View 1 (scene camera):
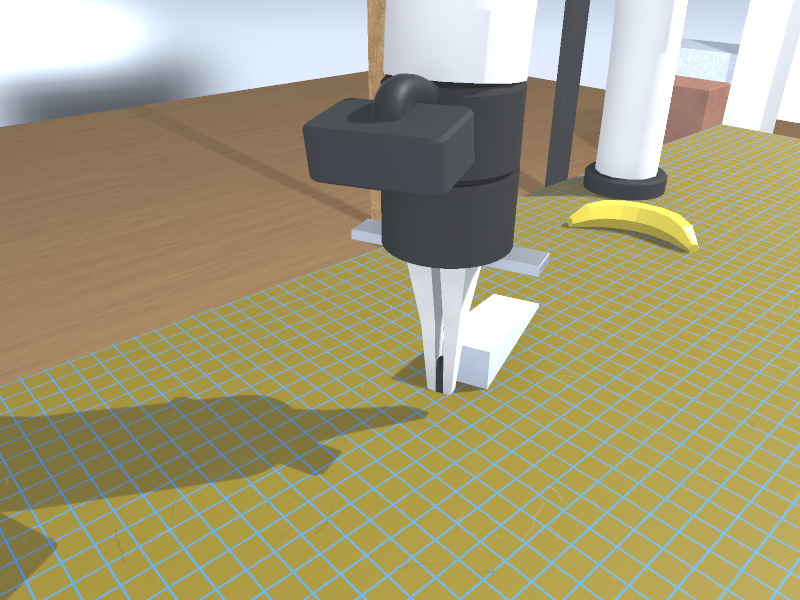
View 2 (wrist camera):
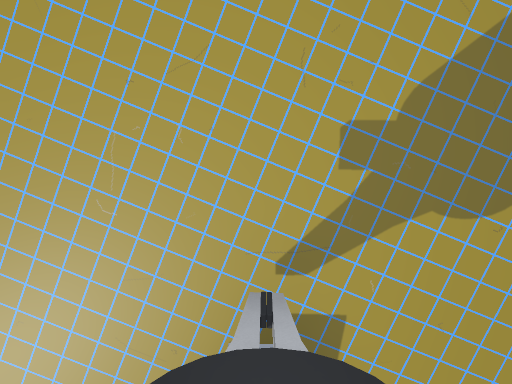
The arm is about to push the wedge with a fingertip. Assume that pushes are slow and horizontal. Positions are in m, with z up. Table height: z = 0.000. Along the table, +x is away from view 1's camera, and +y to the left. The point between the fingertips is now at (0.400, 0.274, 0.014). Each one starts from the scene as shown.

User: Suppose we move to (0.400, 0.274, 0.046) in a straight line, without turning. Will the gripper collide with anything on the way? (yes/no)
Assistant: no

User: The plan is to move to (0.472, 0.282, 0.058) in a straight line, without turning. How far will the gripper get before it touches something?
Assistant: All the way

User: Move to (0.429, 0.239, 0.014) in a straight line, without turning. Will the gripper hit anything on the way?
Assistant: Yes

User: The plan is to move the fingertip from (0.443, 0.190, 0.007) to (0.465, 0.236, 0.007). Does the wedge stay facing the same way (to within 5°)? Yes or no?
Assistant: Yes
